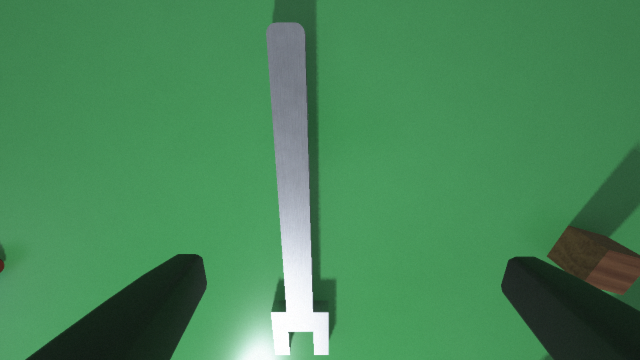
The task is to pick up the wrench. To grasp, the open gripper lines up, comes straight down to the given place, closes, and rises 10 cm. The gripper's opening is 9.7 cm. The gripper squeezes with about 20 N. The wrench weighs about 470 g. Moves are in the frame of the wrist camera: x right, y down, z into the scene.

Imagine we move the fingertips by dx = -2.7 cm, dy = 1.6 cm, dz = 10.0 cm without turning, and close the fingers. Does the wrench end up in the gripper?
Yes.

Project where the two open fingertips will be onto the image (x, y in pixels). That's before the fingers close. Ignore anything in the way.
(227, 245) and (367, 246)

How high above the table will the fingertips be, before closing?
0.6 cm

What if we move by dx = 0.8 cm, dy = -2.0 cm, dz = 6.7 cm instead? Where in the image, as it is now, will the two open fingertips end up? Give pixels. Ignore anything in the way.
(268, 197) and (438, 198)

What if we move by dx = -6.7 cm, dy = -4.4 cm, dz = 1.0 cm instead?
(32, 139) and (299, 140)

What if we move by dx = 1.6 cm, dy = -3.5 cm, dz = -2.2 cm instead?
(232, 157) and (630, 158)

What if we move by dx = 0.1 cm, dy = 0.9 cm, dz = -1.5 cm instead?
(186, 320) and (546, 324)

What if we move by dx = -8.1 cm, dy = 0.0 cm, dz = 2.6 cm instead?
(38, 250) and (268, 252)

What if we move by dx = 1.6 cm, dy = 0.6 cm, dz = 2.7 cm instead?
(270, 264) and (499, 265)

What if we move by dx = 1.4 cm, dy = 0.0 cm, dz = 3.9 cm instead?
(270, 242) and (477, 244)

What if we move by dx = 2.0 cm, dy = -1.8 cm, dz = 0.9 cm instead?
(270, 212) and (543, 214)
